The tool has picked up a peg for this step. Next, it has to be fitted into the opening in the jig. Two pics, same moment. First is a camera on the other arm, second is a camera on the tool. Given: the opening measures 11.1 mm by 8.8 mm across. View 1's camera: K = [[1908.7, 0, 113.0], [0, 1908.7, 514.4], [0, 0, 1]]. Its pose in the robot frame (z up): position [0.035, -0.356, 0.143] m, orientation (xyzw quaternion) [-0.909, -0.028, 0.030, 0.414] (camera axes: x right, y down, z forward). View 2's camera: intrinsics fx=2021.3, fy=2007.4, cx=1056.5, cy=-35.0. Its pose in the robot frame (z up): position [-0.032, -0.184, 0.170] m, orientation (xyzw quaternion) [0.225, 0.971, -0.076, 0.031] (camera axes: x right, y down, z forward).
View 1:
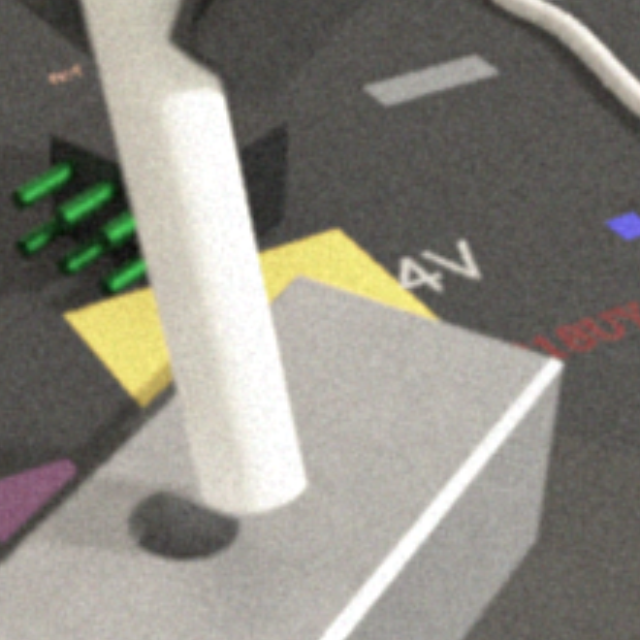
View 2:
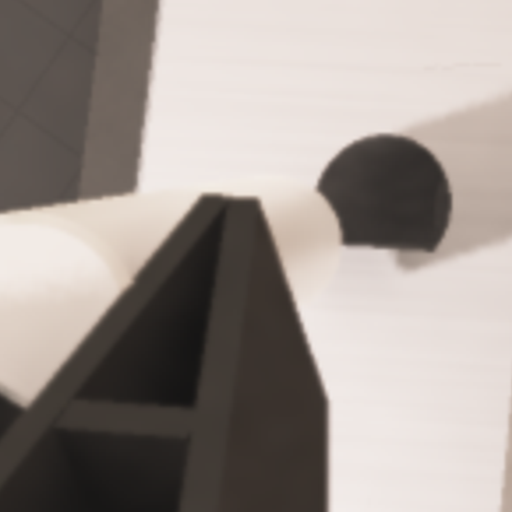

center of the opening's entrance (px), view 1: (184, 523)
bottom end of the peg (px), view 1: (256, 485)
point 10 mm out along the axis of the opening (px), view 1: (183, 444)
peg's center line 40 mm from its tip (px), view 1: (167, 90)
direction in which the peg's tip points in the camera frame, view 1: [0.23, 0.84, 0.49]
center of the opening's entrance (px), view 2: (381, 205)
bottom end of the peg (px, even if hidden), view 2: (268, 245)
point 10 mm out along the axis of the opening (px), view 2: (322, 203)
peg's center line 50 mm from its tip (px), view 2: (58, 311)
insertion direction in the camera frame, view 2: [0.09, 0.13, 0.99]
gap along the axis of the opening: 5 mm
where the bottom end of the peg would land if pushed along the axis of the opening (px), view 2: (300, 245)
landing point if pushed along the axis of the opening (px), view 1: (256, 525)
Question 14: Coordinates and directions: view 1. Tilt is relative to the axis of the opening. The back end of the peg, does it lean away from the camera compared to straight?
Yes
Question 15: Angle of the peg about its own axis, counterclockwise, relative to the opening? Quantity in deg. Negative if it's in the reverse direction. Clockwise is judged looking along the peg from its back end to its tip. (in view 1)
-31
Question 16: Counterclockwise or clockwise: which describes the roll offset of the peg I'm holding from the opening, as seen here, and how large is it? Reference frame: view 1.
Clockwise, 31°.
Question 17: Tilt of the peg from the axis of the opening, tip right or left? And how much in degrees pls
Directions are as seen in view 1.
right, 12°
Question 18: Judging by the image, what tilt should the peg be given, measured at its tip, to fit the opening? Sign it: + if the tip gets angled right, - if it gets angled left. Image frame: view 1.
-12°
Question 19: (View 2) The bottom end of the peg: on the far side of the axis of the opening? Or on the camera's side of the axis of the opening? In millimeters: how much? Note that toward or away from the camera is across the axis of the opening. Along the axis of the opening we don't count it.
far side, 6 mm
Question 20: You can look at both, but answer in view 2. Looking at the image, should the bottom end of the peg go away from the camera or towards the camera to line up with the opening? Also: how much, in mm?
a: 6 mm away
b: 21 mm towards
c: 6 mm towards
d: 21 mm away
c
